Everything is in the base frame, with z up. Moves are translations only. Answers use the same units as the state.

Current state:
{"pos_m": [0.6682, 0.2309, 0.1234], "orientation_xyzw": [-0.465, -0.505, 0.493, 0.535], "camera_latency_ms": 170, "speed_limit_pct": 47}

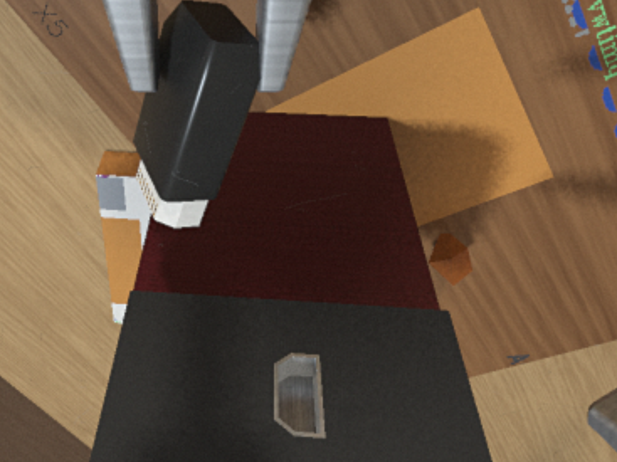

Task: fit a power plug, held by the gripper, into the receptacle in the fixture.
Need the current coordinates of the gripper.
[0.6682, 0.2309, 0.1234]
